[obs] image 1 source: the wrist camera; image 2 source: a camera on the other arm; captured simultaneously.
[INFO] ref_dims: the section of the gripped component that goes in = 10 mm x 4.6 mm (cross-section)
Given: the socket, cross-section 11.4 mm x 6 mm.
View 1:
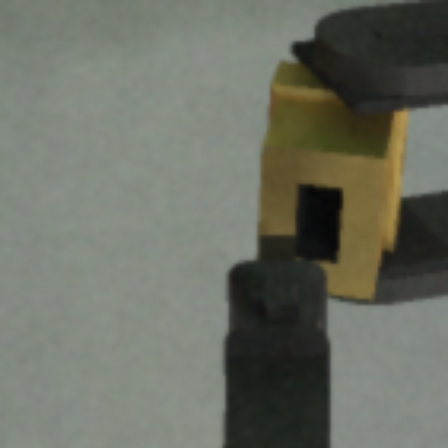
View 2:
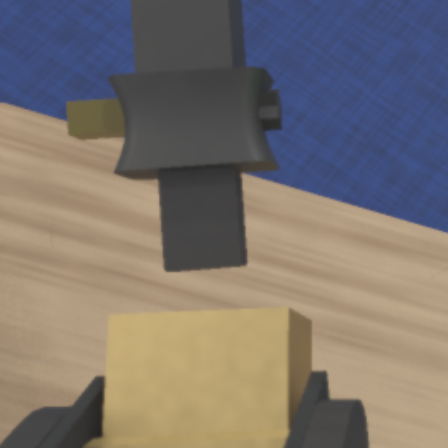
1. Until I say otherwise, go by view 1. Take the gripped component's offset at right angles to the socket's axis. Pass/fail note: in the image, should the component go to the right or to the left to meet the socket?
To the right

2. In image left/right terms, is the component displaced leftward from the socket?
Yes

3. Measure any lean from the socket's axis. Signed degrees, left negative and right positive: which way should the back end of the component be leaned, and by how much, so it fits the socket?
-10°

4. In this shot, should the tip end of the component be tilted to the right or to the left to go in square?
It should be tilted to the right.

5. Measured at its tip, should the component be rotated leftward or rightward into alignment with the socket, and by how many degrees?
Rightward, 10°

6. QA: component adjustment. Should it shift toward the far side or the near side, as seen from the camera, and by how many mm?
Near side, 3.4 mm

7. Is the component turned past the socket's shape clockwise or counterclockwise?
counterclockwise

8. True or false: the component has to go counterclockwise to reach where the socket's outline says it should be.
False.

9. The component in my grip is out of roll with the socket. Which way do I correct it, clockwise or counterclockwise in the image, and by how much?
Clockwise, by 4°.
